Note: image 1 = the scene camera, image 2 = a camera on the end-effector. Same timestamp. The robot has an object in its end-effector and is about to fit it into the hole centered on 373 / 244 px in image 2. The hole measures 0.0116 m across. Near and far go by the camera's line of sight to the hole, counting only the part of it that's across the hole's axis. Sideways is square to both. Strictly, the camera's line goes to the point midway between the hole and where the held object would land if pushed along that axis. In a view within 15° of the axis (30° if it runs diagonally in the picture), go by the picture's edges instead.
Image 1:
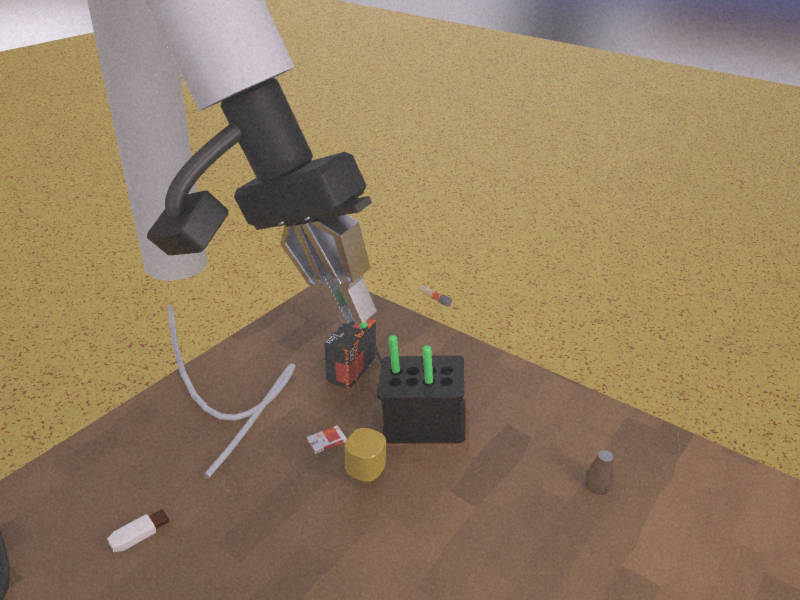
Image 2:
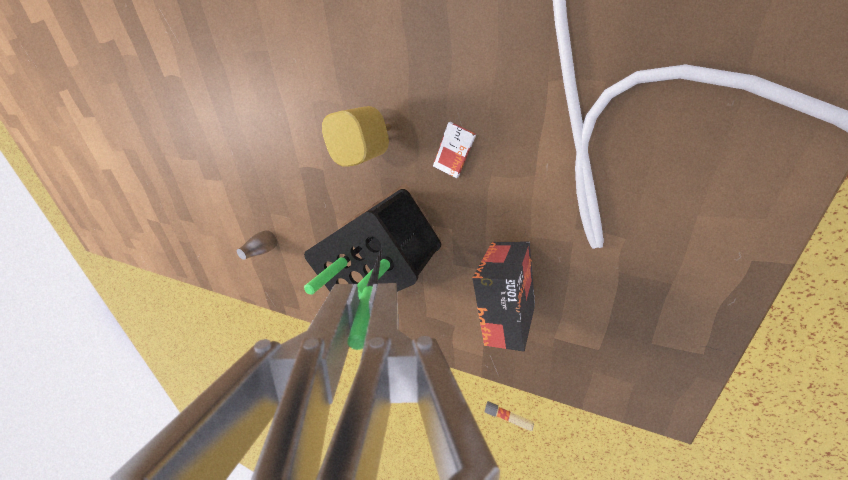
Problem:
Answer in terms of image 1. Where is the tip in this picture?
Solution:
(388, 375)

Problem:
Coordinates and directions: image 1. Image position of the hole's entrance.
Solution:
(394, 382)

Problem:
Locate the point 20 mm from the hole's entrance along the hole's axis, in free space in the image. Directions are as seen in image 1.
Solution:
(392, 364)

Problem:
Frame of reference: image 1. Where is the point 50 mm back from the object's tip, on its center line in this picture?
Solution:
(364, 327)

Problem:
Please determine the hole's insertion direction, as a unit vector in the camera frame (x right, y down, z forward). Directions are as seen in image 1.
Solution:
[0.07, 0.83, 0.55]

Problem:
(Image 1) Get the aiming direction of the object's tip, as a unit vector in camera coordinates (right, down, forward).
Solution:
[0.39, 0.85, 0.35]

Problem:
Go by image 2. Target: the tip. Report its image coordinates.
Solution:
(381, 249)

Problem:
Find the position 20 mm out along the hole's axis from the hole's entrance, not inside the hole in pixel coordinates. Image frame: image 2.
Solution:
(356, 258)

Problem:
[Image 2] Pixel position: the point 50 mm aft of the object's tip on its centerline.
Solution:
(370, 290)

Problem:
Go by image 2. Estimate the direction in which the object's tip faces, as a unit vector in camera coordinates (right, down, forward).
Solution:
[-0.03, -0.38, 0.92]

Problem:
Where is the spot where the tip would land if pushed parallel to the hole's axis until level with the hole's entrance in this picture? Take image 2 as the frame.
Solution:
(383, 247)

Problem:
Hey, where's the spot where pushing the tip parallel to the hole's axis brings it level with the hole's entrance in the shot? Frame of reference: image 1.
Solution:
(388, 378)

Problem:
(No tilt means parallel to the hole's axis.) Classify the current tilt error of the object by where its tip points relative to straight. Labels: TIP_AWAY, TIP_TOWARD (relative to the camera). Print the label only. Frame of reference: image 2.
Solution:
TIP_AWAY

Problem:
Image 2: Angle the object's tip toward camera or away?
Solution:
toward

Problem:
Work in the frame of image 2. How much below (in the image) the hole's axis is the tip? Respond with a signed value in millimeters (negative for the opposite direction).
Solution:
6

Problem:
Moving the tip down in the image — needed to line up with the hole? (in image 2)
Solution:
No

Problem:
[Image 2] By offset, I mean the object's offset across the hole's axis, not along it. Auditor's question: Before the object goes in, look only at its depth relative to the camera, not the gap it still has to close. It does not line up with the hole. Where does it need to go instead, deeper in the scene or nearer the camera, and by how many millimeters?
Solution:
Deeper in the scene, 5 mm

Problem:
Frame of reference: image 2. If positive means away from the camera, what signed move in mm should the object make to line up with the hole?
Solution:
+5 mm

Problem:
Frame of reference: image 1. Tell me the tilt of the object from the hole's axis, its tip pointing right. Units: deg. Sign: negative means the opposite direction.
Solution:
18

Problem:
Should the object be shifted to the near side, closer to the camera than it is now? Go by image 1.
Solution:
Yes

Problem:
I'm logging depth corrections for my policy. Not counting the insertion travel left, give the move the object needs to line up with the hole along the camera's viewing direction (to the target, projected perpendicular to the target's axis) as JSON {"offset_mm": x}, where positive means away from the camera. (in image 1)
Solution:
{"offset_mm": -6}
